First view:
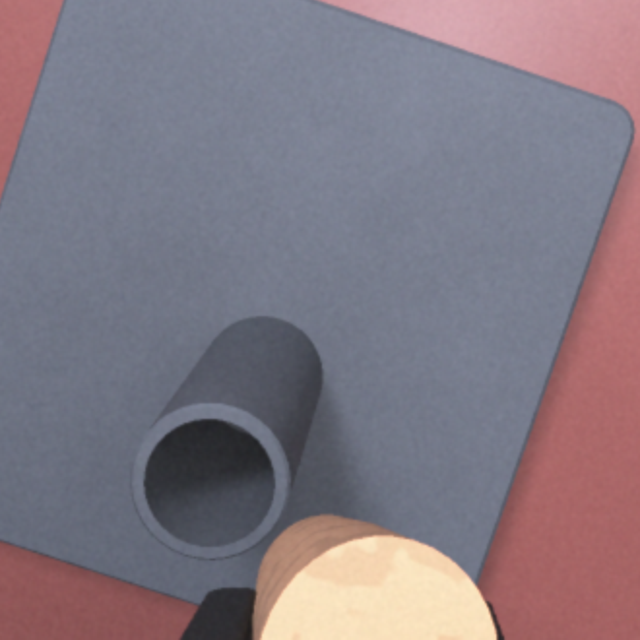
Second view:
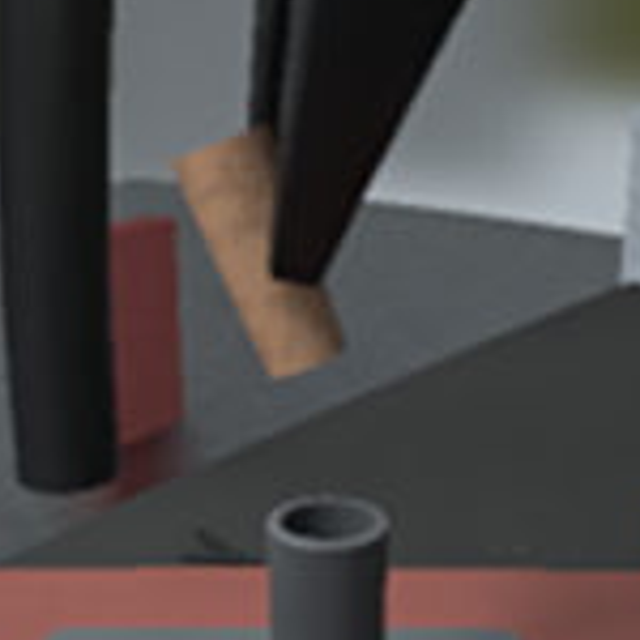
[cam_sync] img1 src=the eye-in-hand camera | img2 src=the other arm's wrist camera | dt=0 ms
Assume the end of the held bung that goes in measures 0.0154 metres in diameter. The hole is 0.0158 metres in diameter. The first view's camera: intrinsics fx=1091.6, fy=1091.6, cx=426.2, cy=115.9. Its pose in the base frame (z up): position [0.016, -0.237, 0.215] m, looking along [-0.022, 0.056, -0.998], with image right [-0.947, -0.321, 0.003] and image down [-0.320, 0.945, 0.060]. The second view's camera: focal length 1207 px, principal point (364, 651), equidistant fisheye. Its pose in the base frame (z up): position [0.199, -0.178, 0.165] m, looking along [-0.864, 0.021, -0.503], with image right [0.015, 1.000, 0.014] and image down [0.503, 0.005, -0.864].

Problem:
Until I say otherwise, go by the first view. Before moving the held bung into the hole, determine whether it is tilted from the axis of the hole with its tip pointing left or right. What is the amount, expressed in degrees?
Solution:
Left, 4°

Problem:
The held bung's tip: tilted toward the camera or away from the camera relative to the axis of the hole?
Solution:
Away

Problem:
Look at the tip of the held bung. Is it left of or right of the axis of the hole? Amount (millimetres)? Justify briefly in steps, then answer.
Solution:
Tip at (324, 586), hole at (209, 483)
Gap along the axis ≈ 22.0 mm
Pushed straight in, it lands at (340, 496)
Its miss has a component of 128.5 px right
Scale that way ≈ 8.34 px/mm
Offset = 128.5 / 8.34 = 15.4 mm
Answer: Right, 15.4 mm
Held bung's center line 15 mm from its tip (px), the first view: (340, 610)
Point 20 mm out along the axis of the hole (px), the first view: (171, 561)
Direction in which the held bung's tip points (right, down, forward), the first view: [-0.19, 0.27, 0.95]
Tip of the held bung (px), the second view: (308, 360)
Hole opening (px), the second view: (327, 520)
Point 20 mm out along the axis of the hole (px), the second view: (328, 400)
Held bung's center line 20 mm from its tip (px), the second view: (262, 247)
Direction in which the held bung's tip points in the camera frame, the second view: [0.35, 0.84, 0.42]
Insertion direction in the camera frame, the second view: [-0.01, 0.86, 0.50]
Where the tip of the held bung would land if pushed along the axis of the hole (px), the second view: (308, 483)
